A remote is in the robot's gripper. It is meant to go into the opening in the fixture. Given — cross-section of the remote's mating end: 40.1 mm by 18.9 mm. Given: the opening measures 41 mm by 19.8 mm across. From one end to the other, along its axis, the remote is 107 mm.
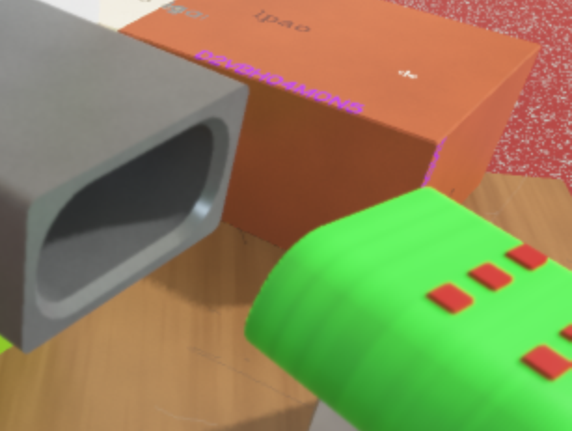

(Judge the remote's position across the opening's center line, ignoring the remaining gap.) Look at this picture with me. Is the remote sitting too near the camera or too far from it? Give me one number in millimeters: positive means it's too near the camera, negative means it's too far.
-6.0 mm

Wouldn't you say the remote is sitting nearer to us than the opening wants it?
No

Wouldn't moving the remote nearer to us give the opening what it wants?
Yes

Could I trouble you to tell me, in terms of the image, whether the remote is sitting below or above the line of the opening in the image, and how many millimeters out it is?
Above, 7.8 mm

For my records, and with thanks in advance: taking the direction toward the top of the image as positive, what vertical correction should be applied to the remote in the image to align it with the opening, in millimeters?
-7.8 mm

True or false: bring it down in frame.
True

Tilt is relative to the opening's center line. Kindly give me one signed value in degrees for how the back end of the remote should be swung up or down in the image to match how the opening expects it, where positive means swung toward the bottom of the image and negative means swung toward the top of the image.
-8°

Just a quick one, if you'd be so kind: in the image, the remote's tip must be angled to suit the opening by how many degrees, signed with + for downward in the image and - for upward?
+8°
